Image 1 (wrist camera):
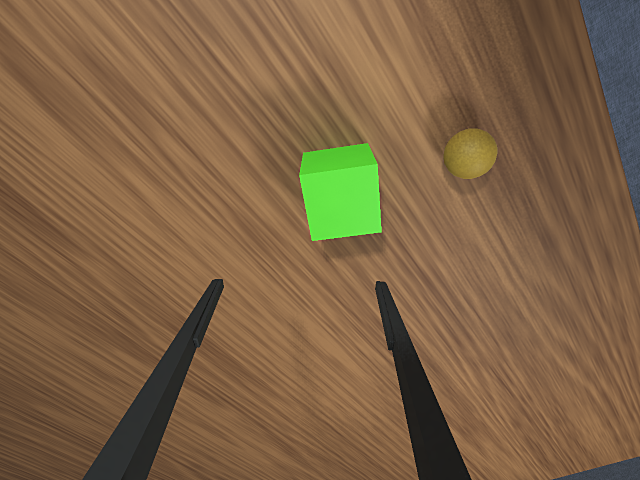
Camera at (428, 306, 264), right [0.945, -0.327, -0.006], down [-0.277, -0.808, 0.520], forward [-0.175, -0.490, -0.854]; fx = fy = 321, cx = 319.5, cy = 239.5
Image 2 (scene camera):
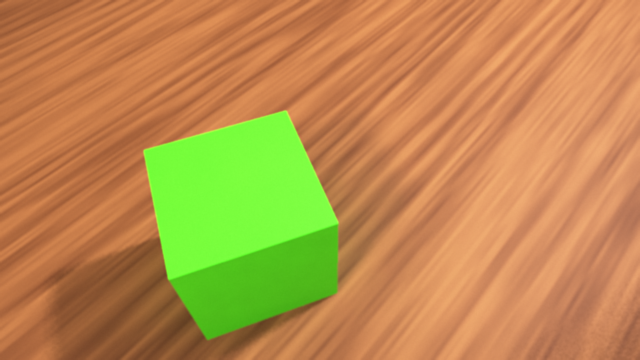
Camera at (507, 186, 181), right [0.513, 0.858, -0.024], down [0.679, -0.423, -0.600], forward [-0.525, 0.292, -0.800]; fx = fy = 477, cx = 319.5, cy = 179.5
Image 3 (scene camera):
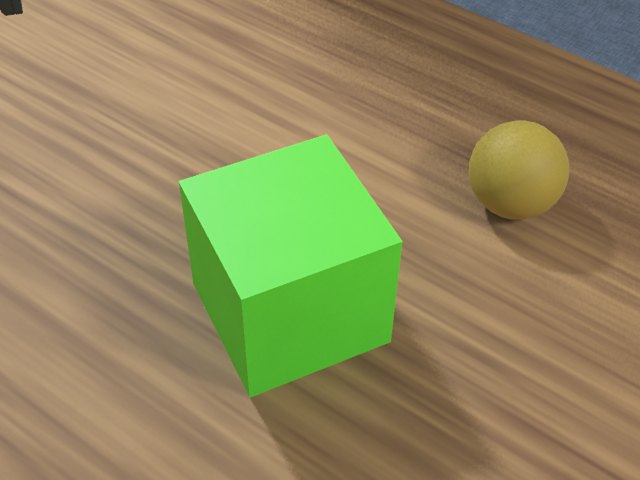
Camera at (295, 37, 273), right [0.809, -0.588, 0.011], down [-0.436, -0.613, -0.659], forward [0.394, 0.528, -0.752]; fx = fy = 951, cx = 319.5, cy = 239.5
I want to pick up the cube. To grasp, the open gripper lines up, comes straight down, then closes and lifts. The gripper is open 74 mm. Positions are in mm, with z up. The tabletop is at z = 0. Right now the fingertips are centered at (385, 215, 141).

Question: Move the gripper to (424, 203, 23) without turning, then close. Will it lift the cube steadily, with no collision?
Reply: No.
